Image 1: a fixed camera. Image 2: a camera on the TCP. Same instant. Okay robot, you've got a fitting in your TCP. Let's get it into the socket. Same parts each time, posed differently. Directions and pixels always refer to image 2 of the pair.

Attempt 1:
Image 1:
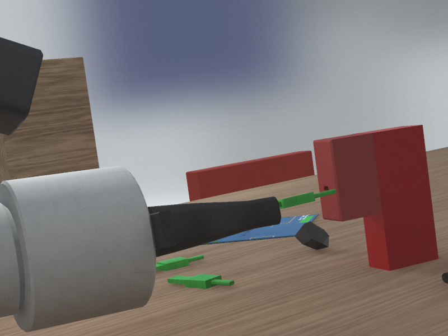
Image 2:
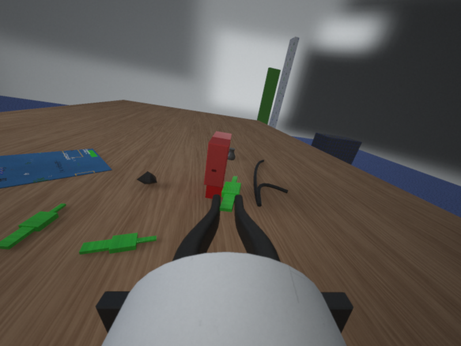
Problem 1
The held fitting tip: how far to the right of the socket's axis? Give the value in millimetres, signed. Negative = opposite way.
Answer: 23.4
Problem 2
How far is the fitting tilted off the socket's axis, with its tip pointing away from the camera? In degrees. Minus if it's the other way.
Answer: -3
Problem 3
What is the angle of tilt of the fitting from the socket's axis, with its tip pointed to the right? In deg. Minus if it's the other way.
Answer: 6
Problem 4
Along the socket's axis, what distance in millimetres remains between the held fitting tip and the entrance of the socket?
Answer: 8.8 mm

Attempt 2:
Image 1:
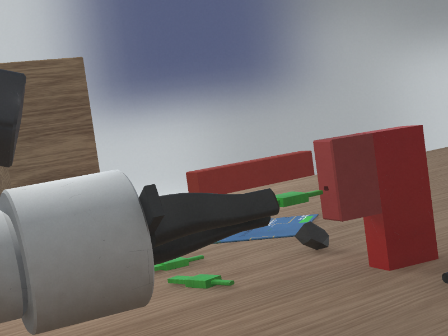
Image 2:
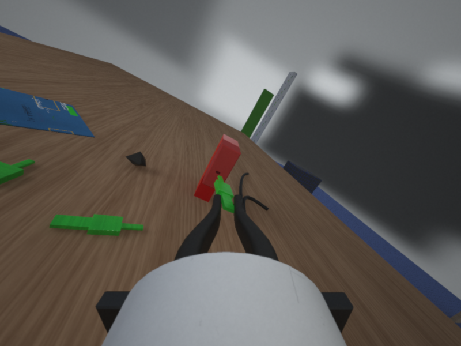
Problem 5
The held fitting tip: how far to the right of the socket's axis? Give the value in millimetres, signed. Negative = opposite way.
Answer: 2.7
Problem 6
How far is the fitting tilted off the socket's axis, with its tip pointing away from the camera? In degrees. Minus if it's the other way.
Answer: -3
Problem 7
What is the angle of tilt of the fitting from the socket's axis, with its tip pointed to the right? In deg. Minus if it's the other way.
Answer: -10
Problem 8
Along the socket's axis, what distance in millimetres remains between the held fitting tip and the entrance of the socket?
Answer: 6.1 mm

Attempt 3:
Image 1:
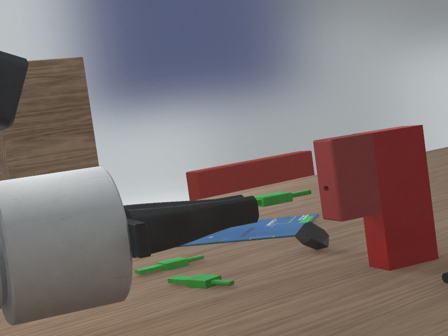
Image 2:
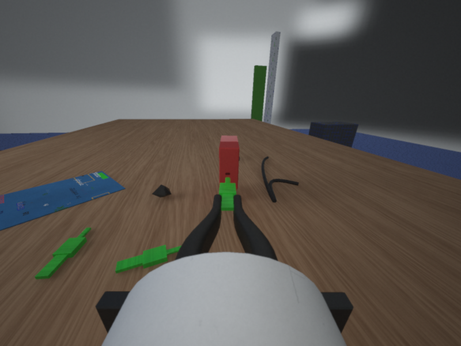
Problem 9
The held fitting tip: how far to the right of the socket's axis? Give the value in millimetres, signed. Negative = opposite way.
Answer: 0.0
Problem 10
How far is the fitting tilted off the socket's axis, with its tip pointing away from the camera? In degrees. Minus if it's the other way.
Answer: 0
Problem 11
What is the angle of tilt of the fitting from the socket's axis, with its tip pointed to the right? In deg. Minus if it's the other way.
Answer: 0
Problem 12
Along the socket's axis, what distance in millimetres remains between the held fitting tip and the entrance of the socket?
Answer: 11.7 mm

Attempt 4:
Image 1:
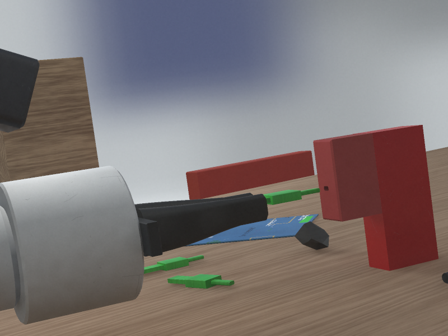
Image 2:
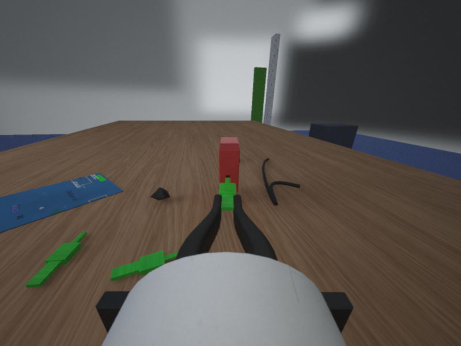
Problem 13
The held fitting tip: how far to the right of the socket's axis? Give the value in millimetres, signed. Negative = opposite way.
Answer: 0.0
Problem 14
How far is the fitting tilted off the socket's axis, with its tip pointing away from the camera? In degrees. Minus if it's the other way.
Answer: 0
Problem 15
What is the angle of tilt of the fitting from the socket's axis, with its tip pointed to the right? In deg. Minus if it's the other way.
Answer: 0
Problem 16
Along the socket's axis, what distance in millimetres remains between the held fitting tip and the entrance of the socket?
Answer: 5.7 mm

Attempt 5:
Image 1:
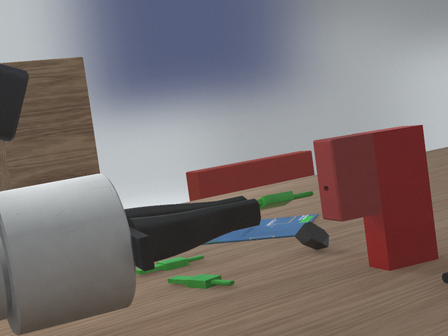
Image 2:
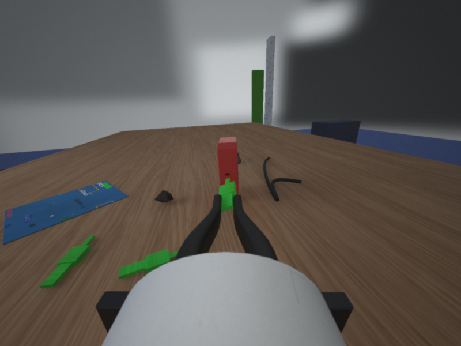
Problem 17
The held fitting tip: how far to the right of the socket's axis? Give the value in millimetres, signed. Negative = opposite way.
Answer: 0.6
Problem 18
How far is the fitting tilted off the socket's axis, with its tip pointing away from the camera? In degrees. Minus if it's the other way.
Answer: 0
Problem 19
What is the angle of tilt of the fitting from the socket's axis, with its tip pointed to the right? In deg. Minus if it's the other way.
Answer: 0
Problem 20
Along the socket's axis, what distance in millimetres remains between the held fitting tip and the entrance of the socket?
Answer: 10.9 mm
